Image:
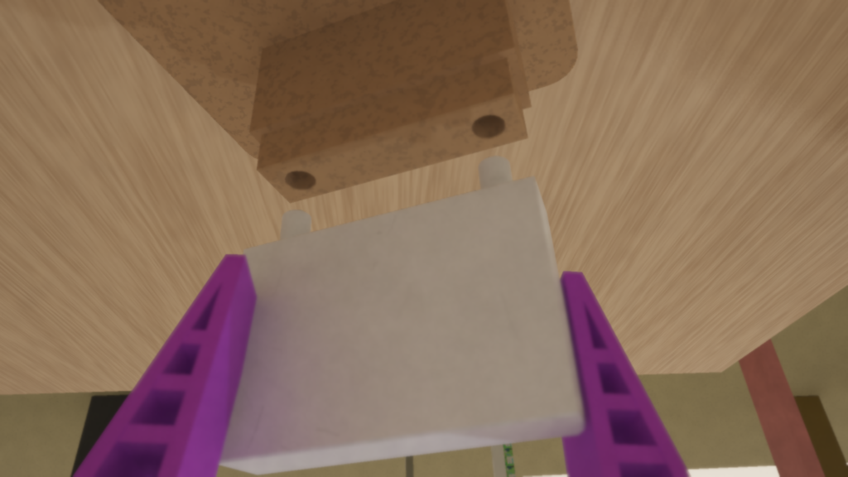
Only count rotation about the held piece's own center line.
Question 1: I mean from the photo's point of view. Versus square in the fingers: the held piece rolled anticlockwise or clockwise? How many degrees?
23° anticlockwise
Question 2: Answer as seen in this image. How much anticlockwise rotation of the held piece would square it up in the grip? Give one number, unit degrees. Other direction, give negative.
-23
